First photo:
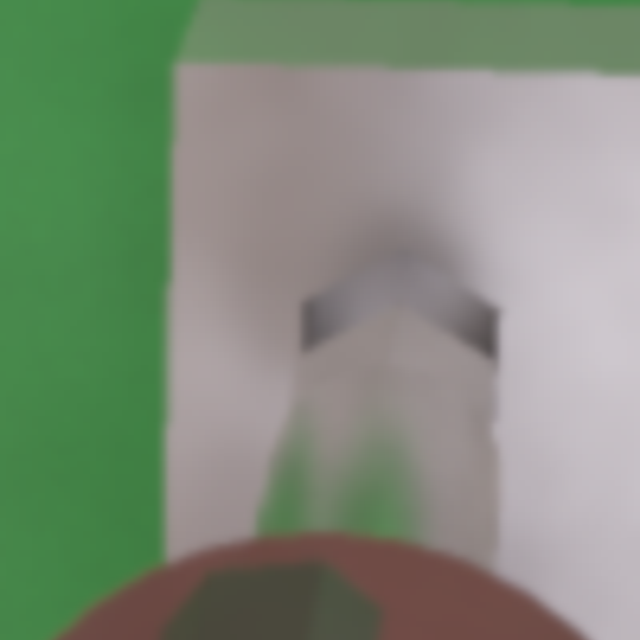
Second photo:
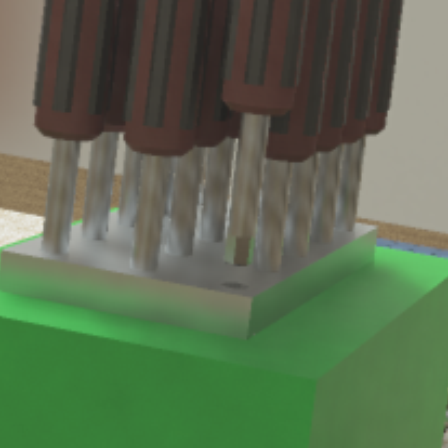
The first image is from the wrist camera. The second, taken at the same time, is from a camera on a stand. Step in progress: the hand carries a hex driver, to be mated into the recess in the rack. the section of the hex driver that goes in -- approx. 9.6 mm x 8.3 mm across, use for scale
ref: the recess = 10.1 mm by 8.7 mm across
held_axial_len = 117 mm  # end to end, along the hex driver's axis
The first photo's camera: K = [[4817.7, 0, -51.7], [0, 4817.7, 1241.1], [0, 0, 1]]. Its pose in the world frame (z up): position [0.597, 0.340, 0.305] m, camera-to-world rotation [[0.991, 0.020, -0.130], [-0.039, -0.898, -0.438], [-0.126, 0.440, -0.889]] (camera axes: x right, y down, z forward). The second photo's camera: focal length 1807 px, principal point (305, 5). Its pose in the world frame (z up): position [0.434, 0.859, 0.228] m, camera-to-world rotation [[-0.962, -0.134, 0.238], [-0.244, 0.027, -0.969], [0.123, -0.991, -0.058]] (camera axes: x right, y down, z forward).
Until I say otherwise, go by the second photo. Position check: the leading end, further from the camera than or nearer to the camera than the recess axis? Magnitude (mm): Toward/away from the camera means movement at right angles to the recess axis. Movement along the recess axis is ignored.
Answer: 0 mm
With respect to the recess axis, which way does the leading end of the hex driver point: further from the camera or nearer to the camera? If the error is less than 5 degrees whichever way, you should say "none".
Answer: none
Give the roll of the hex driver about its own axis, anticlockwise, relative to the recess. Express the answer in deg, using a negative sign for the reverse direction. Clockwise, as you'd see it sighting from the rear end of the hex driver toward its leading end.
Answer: 0
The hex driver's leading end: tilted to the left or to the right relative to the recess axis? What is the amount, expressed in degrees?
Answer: 0 degrees
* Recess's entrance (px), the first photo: (398, 361)
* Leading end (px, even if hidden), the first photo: (395, 410)
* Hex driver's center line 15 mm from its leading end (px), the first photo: (378, 517)
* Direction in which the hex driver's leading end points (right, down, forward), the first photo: [0.13, -0.44, 0.89]
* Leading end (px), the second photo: (237, 263)
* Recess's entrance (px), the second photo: (235, 285)
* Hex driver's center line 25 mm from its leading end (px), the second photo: (246, 189)
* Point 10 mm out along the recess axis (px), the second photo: (239, 256)
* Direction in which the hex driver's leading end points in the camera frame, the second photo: [-0.12, 0.99, 0.06]
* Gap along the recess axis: 8 mm
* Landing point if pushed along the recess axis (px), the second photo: (234, 285)
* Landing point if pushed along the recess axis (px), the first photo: (402, 361)
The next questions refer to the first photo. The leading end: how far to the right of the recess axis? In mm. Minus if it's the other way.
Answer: 0
